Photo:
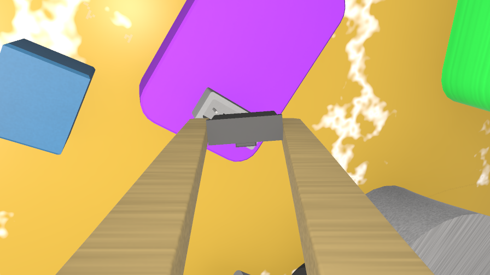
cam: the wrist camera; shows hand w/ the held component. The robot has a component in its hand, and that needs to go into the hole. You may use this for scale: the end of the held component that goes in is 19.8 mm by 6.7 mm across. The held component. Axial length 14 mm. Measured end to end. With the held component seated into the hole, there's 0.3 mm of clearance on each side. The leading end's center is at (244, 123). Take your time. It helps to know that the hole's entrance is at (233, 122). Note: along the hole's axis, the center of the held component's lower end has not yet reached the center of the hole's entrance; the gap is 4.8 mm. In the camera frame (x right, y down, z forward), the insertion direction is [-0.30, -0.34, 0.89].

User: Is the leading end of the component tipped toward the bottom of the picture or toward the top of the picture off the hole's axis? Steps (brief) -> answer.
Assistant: Leading end at (244, 123)
10 mm back along its center line: (244, 127)
If it were straight, that would be at (255, 133)
The difference has a component of 5.8 px toward the top of the picture
At about 3.19 px/mm, that's 5.8 / 3.19 = 1.8 mm
Its rear end leans asin(1.8 / 10) = 10° that way, so its leading end points toward the bottom of the picture
Final answer: down
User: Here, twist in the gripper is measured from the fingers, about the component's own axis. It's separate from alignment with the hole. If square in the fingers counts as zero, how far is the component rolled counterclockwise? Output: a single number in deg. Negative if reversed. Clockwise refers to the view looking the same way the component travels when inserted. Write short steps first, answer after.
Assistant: Across its leading end, its midline runs from (214, 125) to (275, 120)
Square in the fingers, that would run from (214, 123) to (275, 123)
So it's rolled about 4° counterclockwise
Final answer: 4
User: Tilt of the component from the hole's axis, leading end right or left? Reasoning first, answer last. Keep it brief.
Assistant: Leading end at (244, 123)
10 mm back along its center line: (244, 127)
If it were straight, that would be at (255, 133)
The difference has a component of 9.7 px left
At about 3.25 px/mm, that's 9.7 / 3.25 = 3.0 mm
Its rear end leans asin(3.0 / 10) = 17° that way, so its leading end points right
Final answer: right
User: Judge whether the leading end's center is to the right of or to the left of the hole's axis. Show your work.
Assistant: Leading end at (244, 123), hole at (233, 122)
Gap along the axis ≈ 4.8 mm
Pushed straight in, it lands at (240, 118)
Its miss has a component of 7.5 px right
Scale that way ≈ 2.89 px/mm
Offset = 7.5 / 2.89 = 2.6 mm
Final answer: right
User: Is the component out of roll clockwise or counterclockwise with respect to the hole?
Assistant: counterclockwise
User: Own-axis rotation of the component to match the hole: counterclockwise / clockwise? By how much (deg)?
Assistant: clockwise, 37°
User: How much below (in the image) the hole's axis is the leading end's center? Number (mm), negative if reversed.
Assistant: -1.0
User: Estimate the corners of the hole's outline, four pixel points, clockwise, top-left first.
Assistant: (213, 98), (262, 126), (251, 144), (201, 117)
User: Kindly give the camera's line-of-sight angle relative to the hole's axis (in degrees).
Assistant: 24°
